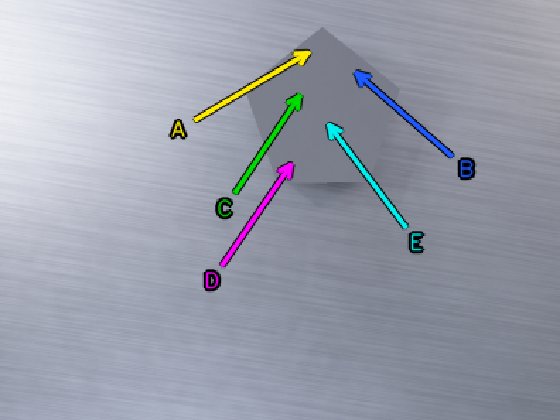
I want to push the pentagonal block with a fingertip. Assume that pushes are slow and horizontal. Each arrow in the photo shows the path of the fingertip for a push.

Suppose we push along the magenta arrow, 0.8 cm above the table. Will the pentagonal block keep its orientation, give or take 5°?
Yes
